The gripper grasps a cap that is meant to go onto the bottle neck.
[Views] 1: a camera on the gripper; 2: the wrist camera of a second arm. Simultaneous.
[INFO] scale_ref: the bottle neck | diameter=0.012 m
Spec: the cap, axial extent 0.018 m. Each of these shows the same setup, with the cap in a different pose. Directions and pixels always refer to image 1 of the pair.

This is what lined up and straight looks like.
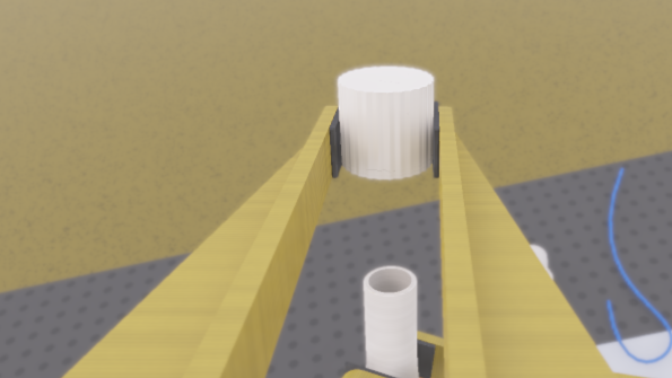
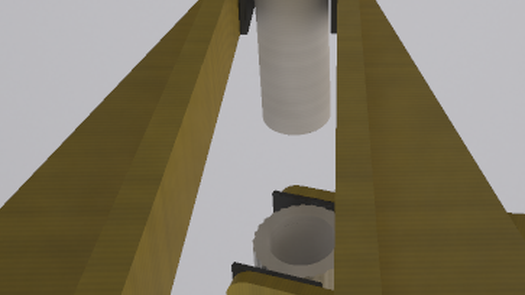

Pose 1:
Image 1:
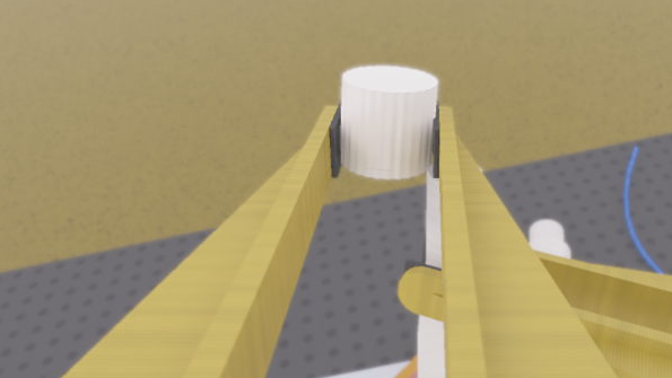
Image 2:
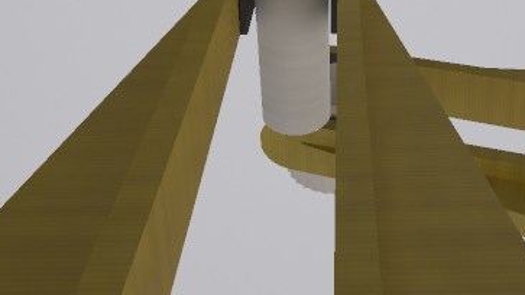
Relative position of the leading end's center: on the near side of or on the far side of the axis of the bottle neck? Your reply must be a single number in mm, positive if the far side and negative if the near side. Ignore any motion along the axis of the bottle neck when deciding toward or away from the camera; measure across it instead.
-2

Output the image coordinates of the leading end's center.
[385, 160]

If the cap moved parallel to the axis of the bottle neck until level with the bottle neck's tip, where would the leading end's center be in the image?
[386, 175]

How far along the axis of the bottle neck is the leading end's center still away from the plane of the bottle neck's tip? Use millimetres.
3 mm

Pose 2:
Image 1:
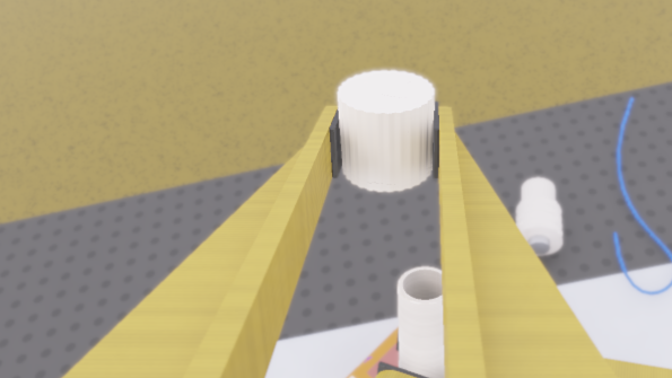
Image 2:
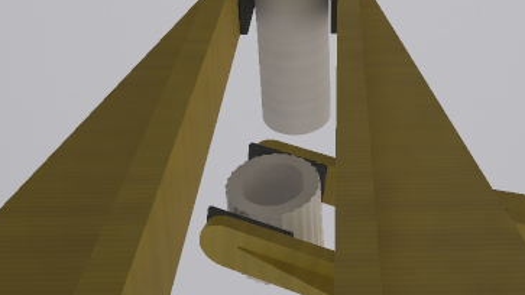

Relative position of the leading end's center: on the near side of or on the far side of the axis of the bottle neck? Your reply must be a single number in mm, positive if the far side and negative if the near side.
9

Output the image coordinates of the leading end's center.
[387, 165]

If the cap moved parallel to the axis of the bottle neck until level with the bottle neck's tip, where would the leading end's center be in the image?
[390, 257]

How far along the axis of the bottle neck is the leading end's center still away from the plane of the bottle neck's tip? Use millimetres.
25 mm

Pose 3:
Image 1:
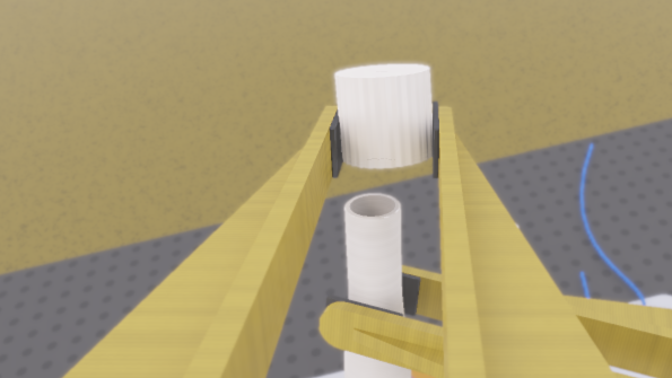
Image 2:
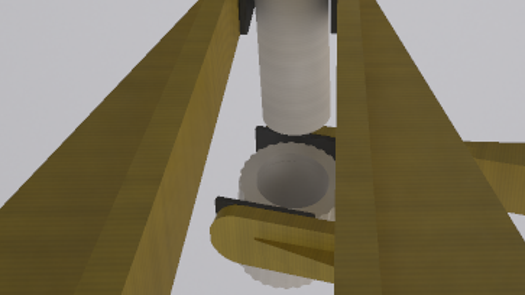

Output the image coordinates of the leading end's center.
[388, 155]

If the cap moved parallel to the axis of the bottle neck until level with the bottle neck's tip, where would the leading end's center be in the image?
[389, 205]

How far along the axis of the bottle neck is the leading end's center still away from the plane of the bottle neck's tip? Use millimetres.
12 mm

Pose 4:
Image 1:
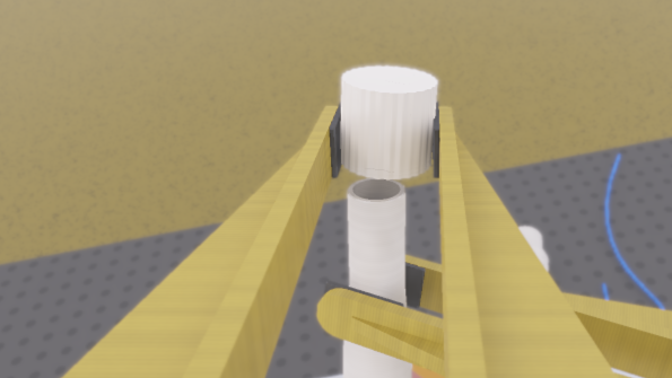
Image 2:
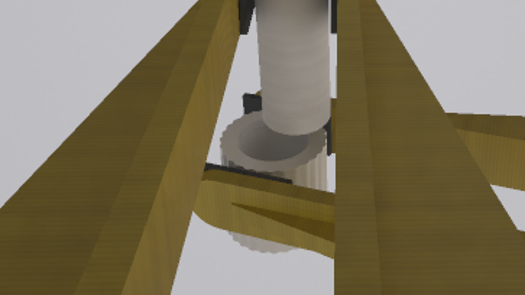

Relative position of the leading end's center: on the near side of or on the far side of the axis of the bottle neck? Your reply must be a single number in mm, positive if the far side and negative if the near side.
4

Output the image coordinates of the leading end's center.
[386, 160]

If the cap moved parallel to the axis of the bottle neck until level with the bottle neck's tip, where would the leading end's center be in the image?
[385, 181]

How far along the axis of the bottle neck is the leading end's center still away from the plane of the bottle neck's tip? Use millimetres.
5 mm

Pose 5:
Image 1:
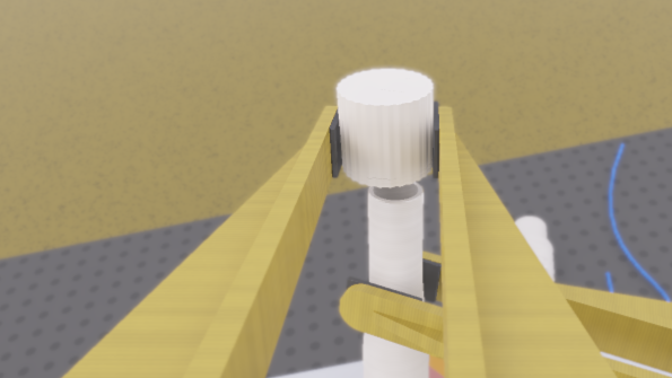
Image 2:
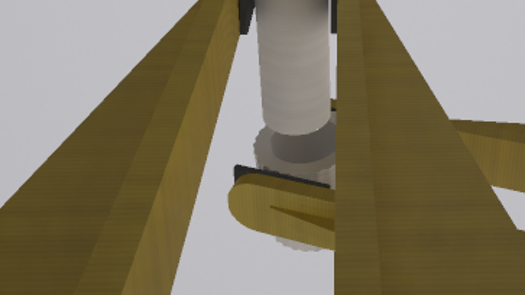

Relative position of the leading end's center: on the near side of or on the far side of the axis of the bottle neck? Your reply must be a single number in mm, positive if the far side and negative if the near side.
-1

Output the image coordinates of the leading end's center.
[388, 164]

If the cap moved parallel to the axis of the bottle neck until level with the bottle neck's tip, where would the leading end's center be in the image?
[388, 191]

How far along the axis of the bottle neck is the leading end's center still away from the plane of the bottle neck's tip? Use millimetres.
6 mm
